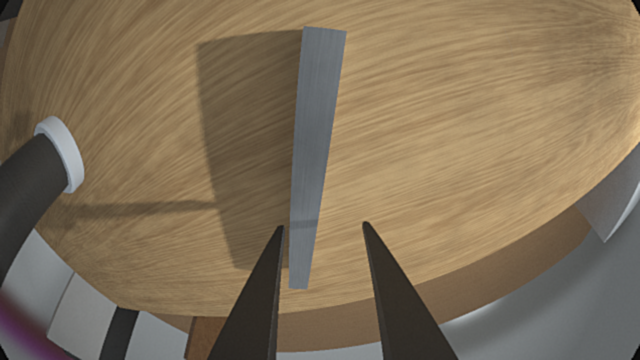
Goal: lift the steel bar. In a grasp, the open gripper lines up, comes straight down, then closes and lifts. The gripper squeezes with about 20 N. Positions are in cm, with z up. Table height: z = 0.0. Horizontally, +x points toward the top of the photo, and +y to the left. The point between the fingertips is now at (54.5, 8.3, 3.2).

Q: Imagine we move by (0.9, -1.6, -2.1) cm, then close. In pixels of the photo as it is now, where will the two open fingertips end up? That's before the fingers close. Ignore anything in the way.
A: (310, 195) and (381, 192)

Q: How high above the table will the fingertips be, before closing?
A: 1.2 cm

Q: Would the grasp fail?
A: Yes.
